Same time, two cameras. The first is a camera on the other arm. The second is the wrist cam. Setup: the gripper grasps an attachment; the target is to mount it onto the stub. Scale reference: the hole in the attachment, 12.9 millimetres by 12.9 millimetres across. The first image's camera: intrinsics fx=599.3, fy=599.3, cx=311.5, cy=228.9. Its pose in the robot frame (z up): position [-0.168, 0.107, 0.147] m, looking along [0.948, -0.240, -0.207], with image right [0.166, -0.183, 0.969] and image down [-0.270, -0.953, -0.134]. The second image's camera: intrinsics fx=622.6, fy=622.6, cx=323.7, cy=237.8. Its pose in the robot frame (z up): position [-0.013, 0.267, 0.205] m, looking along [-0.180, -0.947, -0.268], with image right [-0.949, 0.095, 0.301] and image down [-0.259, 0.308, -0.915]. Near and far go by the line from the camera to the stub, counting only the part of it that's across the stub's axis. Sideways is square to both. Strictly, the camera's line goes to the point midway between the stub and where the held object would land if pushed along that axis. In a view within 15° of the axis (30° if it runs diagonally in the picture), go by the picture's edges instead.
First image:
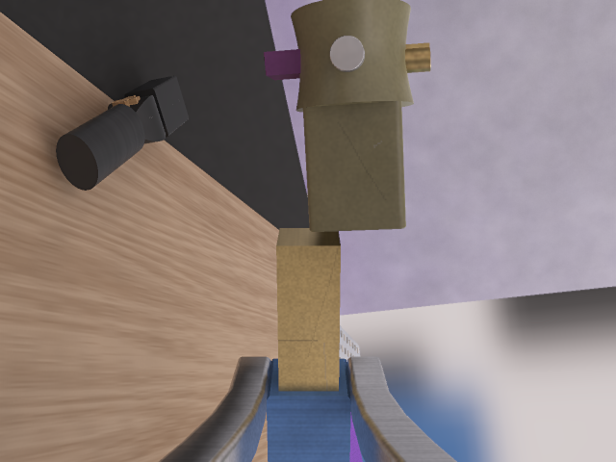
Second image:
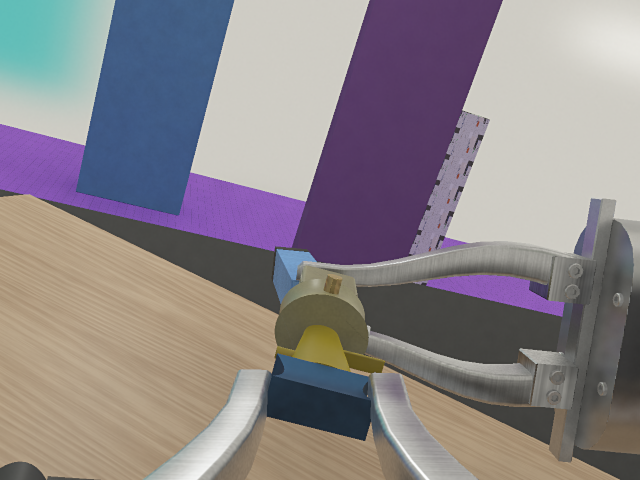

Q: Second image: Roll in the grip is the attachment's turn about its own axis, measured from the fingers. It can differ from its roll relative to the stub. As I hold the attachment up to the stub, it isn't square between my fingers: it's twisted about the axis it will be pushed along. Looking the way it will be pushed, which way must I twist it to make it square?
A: Counterclockwise

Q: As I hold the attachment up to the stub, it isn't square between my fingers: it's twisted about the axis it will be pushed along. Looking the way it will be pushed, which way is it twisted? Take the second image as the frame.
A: Clockwise

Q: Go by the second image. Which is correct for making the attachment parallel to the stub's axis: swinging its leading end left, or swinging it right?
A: left

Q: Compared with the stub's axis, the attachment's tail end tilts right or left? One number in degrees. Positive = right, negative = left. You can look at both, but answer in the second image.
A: -9

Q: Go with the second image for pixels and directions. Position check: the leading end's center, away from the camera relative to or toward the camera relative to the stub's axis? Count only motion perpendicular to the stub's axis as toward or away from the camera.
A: toward

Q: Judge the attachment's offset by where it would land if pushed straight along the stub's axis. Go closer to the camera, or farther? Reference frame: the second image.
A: Farther.

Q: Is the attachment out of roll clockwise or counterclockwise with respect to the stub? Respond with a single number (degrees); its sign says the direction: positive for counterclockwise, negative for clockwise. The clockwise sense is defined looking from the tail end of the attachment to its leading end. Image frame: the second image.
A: -8

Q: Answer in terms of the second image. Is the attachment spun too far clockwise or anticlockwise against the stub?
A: clockwise
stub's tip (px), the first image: (308, 236)
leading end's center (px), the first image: (359, 224)
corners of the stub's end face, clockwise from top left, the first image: (279, 228), (338, 228), (340, 245), (276, 245)
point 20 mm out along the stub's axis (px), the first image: (308, 133)
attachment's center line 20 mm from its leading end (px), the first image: (355, 121)
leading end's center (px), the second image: (323, 296)
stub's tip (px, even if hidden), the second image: (322, 324)
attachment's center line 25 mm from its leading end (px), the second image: (322, 318)
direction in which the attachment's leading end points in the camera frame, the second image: [0.01, -0.17, 0.99]
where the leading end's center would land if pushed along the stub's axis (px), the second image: (322, 294)
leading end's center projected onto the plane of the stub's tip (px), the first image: (359, 234)

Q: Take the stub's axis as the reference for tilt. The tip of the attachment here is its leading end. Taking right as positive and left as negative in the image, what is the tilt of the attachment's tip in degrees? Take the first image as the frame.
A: 3°

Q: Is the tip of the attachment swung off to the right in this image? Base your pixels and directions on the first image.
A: Yes.

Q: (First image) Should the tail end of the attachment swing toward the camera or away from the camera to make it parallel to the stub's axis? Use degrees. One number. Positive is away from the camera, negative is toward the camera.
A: -9

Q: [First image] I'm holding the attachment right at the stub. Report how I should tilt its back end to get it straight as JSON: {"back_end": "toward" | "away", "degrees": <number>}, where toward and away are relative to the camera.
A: {"back_end": "toward", "degrees": 9}
